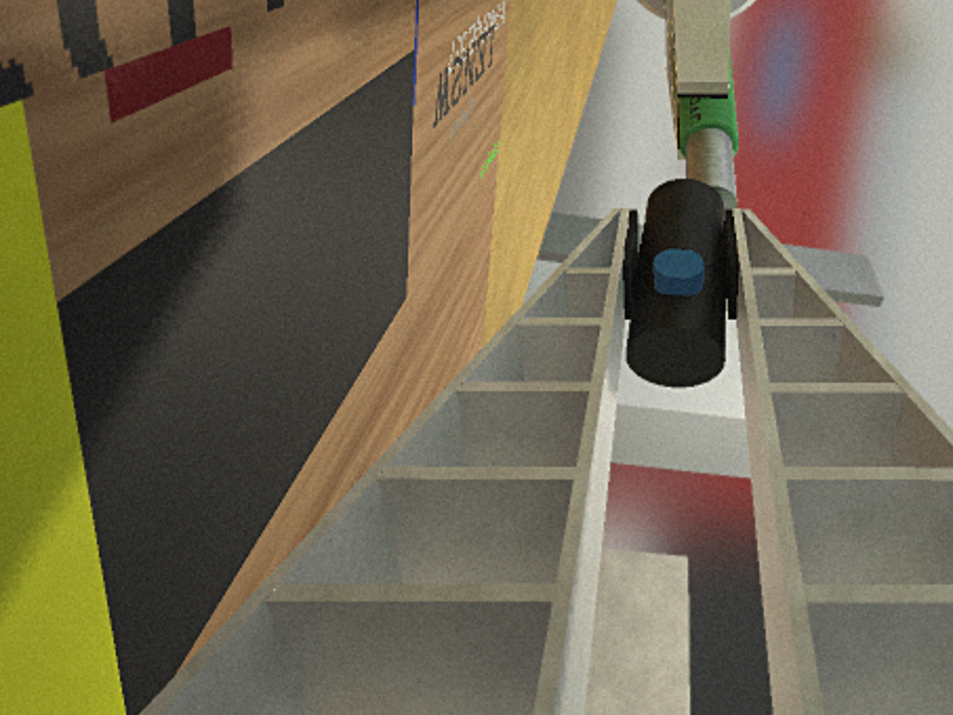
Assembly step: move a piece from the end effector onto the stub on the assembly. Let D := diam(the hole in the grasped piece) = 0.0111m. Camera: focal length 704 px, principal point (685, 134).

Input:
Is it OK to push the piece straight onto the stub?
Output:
No. Swing the piece's rear end 3 degrees right, pivoting on its leading end. Move the piece 5.5 mm right and 2.1 mm farther from the camera. Then slide it straight on.
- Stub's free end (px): (711, 204)
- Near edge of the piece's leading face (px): (684, 177)
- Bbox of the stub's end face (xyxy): [686, 186, 737, 222]
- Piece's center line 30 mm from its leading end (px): (677, 326)
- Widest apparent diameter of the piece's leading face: 77 px
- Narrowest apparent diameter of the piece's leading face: 56 px
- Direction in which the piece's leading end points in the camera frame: [0.05, -0.61, 0.79]
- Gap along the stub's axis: 2.7 mm
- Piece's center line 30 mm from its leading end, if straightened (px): (685, 326)
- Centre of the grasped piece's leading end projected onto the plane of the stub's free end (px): (685, 198)
